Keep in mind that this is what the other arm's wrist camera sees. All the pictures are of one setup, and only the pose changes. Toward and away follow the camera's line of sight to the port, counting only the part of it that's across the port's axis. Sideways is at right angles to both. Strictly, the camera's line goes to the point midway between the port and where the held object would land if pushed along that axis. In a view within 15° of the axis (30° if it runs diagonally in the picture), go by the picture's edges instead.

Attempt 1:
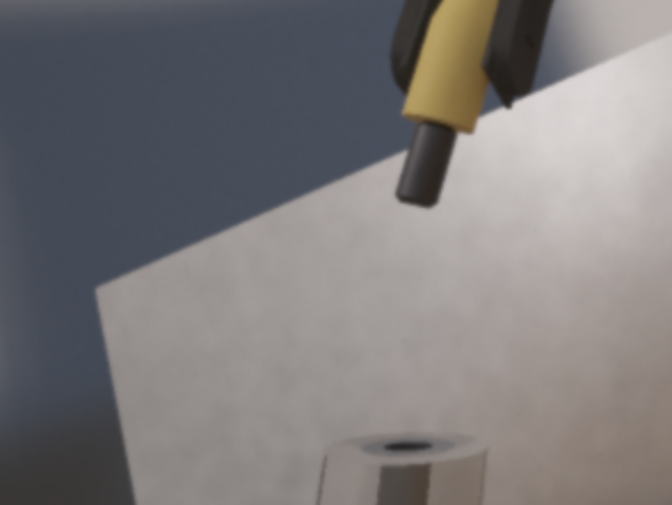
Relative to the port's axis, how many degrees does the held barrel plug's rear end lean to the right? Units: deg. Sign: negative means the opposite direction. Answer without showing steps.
9
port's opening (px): (408, 446)

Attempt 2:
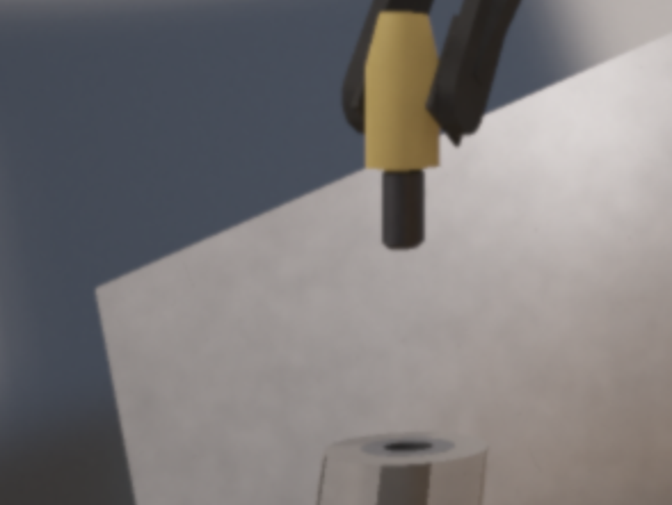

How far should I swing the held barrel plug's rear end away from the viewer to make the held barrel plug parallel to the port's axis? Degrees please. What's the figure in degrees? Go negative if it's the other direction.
13

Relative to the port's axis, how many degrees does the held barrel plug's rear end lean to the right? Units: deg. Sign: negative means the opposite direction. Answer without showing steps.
-6
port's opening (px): (408, 446)

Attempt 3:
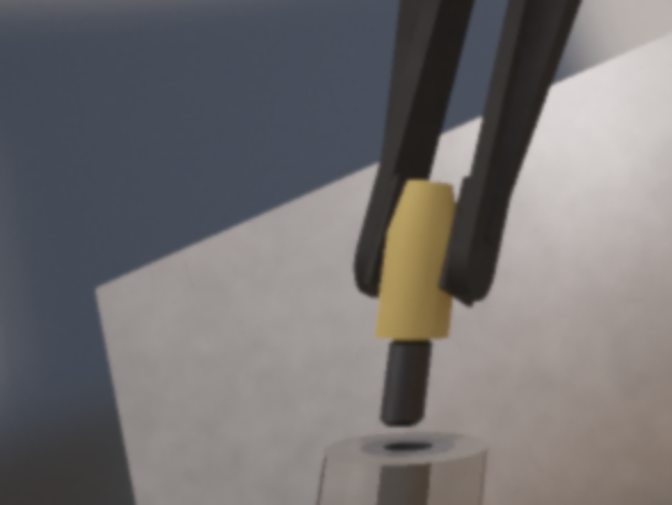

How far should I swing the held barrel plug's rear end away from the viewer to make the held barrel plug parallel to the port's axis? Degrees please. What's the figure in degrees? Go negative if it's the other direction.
0

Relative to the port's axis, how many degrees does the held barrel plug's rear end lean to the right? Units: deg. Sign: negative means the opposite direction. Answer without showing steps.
0
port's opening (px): (408, 446)

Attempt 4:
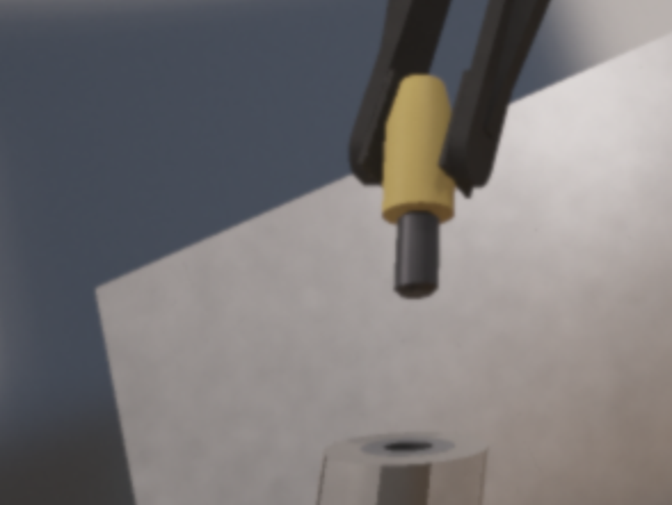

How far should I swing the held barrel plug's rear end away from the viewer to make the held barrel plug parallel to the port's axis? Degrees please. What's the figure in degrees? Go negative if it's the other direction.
-18

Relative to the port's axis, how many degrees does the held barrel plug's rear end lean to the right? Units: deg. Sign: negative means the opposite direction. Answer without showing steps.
-5
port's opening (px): (408, 446)

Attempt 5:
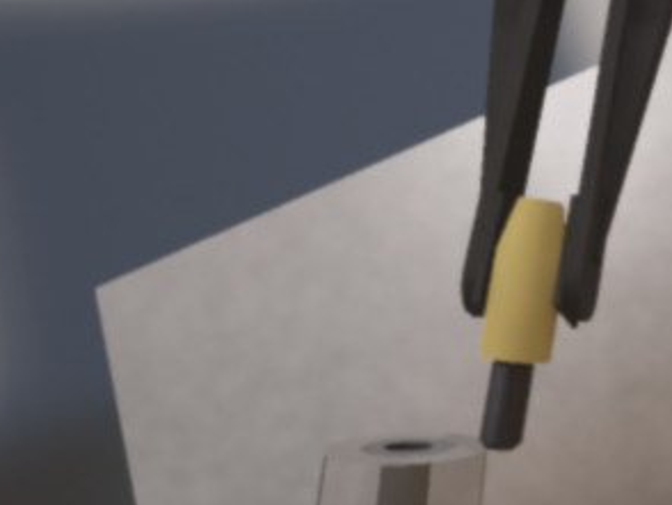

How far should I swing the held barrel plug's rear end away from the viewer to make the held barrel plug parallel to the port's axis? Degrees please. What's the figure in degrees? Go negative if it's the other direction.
2

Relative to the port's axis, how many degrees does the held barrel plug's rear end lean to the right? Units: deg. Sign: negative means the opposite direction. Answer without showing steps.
5
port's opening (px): (408, 446)

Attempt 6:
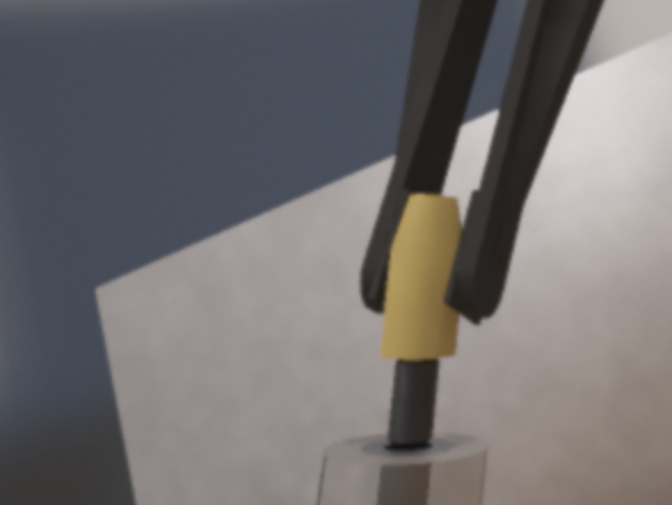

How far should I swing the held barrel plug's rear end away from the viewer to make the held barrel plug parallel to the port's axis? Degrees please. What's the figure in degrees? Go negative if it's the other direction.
2

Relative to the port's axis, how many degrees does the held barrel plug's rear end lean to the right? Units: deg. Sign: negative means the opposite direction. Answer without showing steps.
-1
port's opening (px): (408, 446)

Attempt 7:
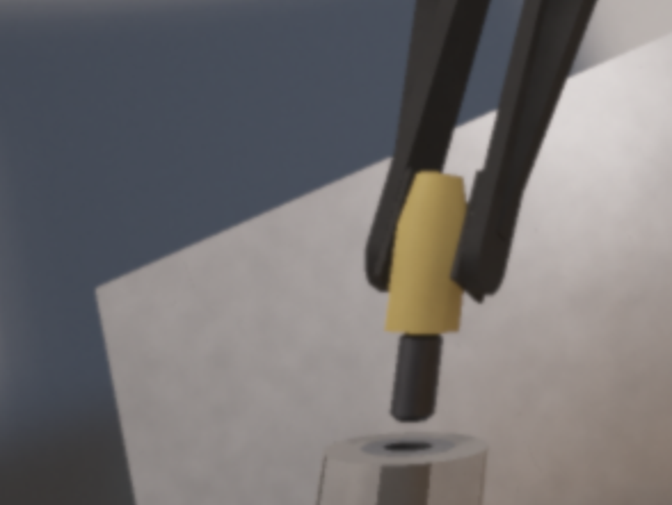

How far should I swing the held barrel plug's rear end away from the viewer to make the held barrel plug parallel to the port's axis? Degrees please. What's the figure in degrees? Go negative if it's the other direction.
0

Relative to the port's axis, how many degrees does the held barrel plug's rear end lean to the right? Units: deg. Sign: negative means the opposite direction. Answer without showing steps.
0
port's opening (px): (408, 446)

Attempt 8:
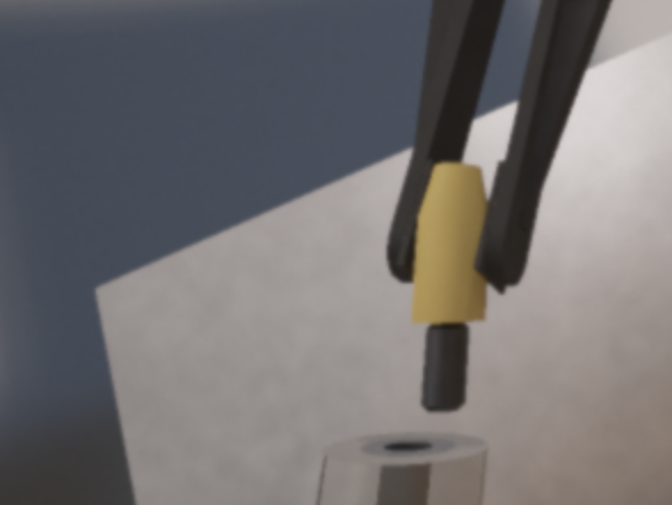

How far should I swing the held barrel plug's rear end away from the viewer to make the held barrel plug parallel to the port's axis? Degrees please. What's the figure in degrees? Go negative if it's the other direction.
-1

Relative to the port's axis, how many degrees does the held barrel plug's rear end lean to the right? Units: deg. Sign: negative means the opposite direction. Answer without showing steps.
-3
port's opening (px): (408, 446)
